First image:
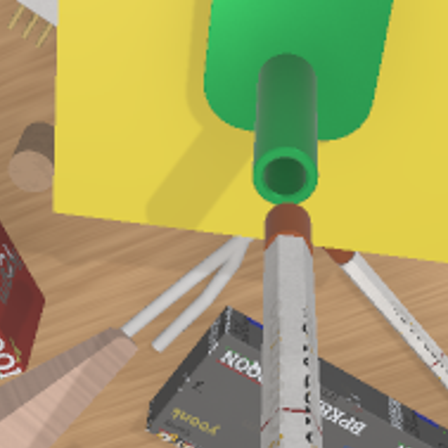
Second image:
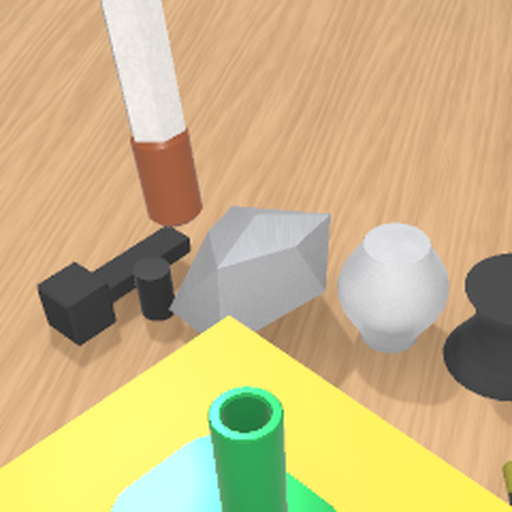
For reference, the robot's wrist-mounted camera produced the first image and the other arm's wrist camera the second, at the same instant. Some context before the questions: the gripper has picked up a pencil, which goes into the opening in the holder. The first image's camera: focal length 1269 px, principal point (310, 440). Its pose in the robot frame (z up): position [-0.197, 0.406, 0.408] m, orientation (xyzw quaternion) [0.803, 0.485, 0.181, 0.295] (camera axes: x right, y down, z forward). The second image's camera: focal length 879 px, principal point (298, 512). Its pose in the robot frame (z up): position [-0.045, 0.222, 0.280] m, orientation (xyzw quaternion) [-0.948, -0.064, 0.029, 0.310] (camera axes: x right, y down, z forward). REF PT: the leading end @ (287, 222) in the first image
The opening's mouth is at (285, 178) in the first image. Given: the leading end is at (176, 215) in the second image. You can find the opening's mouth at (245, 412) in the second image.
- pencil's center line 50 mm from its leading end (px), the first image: (290, 352)
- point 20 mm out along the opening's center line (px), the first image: (284, 224)
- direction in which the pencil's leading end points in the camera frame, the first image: [-0.02, -0.57, 0.82]
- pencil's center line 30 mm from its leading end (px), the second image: (134, 21)
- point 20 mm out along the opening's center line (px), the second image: (238, 335)
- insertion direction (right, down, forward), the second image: [0.02, 0.59, 0.81]
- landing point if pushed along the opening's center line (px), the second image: (201, 384)
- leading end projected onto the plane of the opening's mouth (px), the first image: (289, 128)
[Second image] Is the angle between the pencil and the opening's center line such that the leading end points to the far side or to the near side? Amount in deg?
near side, 5°
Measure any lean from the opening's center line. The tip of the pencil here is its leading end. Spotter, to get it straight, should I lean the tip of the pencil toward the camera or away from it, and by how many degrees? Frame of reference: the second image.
Away from the camera, 5°
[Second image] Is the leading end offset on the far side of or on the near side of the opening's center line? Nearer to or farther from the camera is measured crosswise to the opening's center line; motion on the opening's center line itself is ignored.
far side
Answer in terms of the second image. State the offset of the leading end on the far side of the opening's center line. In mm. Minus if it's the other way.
+9.1
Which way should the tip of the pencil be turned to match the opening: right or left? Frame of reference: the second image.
Left
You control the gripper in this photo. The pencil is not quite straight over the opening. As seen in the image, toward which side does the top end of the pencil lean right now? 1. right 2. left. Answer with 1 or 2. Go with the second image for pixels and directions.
2
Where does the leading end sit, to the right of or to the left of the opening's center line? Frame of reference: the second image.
left
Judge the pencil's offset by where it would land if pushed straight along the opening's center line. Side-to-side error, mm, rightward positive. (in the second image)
-8.0 mm
